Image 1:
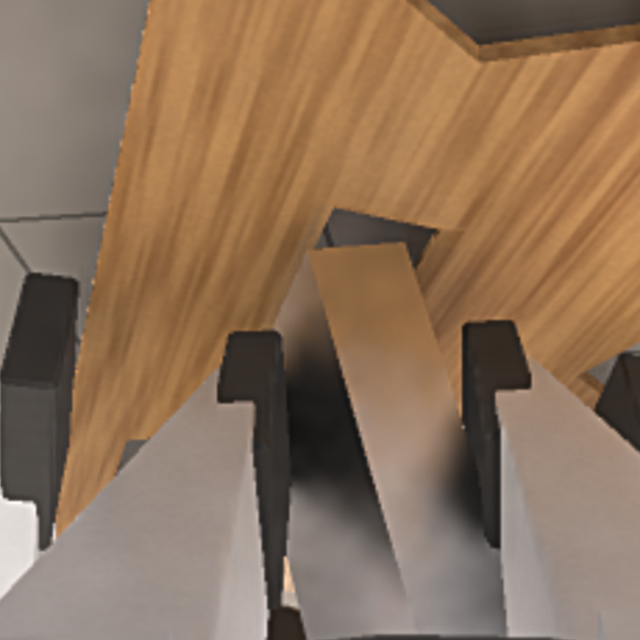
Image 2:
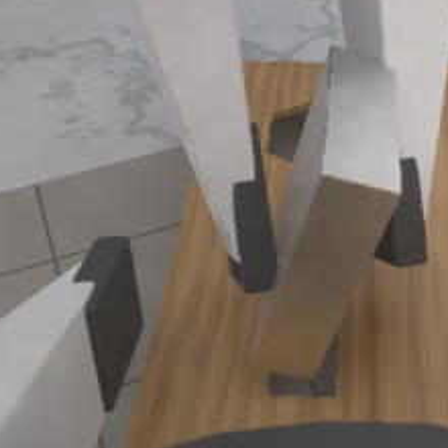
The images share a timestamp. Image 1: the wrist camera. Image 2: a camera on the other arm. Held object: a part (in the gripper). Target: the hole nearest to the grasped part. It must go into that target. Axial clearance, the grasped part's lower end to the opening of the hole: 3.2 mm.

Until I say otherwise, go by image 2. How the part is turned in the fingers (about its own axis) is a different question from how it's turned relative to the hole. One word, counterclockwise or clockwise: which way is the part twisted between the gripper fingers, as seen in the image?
clockwise
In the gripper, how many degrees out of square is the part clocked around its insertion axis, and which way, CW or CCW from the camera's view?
18.5° CW
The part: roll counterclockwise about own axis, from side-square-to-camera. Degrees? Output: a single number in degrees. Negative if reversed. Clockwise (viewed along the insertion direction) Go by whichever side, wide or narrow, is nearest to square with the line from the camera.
11.7
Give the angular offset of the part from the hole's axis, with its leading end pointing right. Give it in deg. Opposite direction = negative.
-17.2
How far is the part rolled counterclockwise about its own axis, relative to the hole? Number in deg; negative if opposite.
0.5
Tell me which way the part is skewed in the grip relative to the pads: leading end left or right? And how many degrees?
12.9° left
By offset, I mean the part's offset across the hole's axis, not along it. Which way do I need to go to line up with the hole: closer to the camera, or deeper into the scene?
Closer to the camera.
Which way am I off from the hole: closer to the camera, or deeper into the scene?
Deeper into the scene.
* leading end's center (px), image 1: (317, 321)
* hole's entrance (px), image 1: (343, 305)
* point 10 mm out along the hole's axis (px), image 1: (340, 383)
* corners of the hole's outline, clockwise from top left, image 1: (333, 215), (440, 237), (352, 377), (262, 362)
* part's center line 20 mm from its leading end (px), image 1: (364, 487)
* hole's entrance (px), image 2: (307, 319)
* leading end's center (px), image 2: (288, 303)
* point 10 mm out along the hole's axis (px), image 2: (304, 281)
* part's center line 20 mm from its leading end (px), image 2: (319, 224)
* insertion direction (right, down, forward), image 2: [0.02, 0.68, 0.74]
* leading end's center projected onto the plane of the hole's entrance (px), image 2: (289, 315)
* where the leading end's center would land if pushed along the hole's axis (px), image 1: (318, 296)
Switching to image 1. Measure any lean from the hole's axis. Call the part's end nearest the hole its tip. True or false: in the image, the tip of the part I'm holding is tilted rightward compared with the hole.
False
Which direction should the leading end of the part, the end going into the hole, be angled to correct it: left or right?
right
